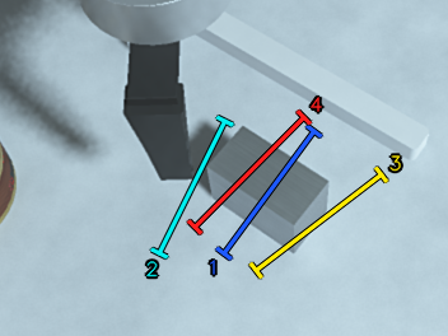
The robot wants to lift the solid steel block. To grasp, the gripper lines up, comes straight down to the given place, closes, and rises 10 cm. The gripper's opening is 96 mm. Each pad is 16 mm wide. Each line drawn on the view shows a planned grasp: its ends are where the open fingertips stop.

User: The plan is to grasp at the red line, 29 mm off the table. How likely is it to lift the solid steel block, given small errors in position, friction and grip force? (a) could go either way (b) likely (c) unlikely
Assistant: b
